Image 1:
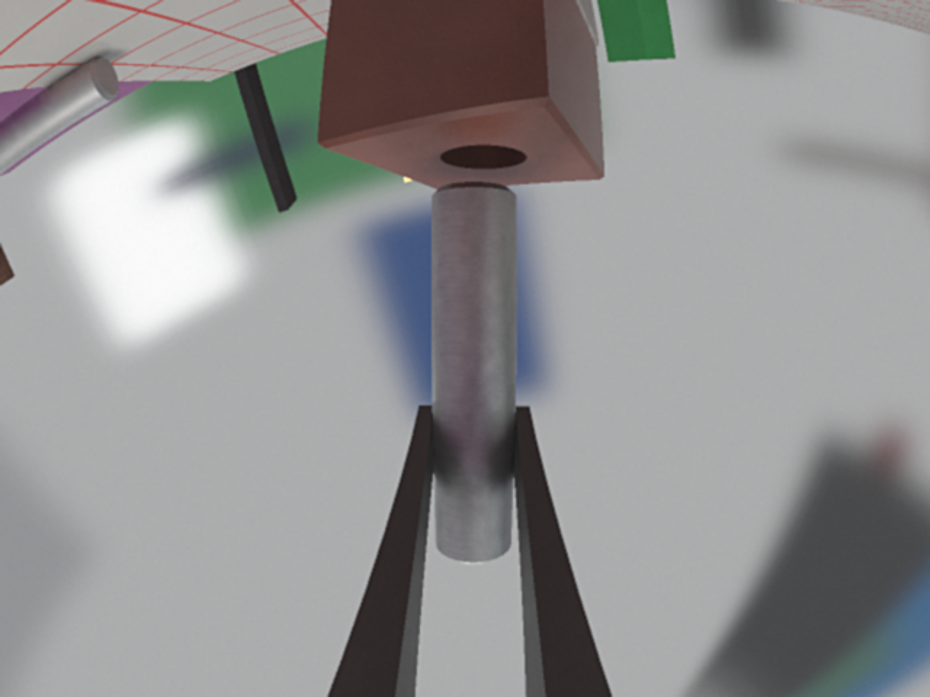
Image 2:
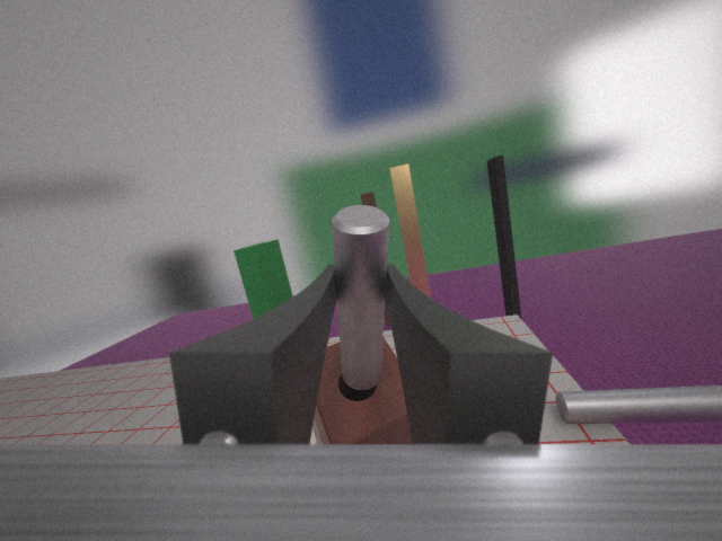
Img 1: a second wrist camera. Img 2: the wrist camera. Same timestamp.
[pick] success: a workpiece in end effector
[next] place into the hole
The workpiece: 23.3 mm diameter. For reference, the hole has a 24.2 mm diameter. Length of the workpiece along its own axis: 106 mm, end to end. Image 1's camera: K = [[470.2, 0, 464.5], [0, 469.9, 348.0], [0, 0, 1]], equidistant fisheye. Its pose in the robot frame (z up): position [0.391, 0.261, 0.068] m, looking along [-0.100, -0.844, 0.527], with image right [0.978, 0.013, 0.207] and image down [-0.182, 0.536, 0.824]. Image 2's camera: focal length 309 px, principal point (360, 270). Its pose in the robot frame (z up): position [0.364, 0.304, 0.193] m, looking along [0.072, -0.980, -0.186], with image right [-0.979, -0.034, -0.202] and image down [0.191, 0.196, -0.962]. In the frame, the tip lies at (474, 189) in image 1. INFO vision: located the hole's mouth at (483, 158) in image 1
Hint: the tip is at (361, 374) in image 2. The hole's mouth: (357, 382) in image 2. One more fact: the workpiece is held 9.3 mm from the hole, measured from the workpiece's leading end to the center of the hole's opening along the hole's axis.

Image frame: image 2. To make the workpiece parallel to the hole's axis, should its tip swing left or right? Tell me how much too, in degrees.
0 deg
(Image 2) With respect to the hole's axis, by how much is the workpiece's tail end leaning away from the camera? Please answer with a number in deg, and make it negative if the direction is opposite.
+1
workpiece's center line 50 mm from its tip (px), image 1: (474, 370)
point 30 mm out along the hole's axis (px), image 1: (483, 264)
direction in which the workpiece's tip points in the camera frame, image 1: [0.00, -0.99, -0.12]
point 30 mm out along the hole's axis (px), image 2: (356, 352)
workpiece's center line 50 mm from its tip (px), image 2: (361, 315)
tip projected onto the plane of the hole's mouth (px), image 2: (361, 383)
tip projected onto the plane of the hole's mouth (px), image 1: (473, 157)
